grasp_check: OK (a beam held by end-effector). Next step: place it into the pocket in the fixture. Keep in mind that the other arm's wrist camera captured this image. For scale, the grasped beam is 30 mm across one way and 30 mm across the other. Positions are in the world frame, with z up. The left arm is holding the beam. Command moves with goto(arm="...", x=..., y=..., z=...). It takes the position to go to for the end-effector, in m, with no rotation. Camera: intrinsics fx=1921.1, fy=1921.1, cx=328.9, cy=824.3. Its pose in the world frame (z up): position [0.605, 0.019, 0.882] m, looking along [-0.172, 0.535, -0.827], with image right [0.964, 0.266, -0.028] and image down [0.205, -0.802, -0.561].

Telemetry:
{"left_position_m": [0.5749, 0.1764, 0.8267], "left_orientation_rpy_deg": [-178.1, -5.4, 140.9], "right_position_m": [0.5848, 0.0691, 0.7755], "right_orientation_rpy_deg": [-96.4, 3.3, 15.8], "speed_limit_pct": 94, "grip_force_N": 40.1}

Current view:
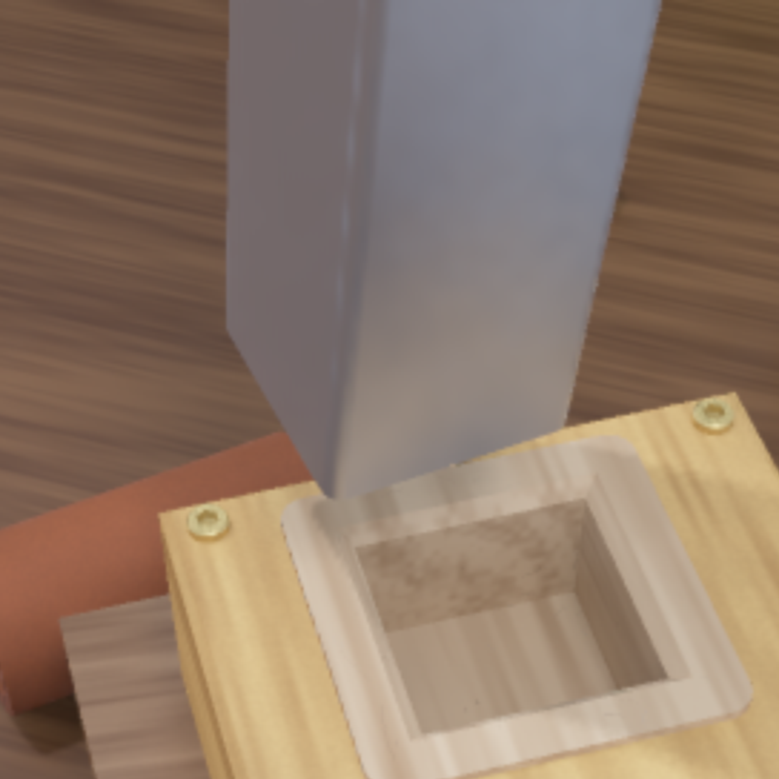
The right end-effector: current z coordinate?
0.7755 m

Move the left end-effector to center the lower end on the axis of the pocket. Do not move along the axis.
goto(arm="left", x=0.5911, y=0.1688, z=0.8267)

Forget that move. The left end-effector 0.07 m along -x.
goto(arm="left", x=0.5049, y=0.1764, z=0.8267)
